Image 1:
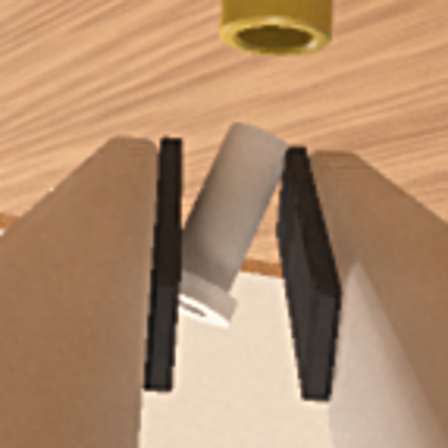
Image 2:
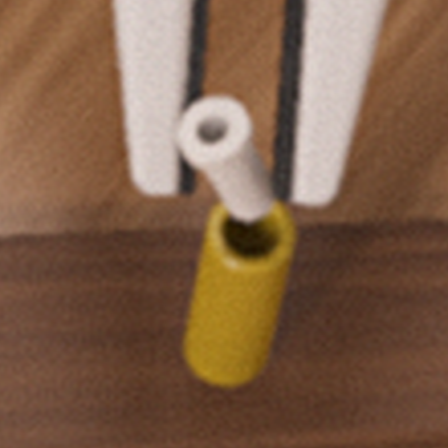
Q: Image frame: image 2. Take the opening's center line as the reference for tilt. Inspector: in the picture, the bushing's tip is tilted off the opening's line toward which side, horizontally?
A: Right
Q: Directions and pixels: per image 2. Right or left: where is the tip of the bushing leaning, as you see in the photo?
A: right
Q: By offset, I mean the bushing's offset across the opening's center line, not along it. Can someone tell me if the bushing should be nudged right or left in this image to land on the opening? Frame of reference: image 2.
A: It should be nudged right.
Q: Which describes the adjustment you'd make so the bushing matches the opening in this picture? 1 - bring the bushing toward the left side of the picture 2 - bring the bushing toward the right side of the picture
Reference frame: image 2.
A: 2
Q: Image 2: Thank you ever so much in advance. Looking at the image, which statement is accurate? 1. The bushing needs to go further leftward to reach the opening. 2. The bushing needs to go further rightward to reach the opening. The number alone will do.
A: 2
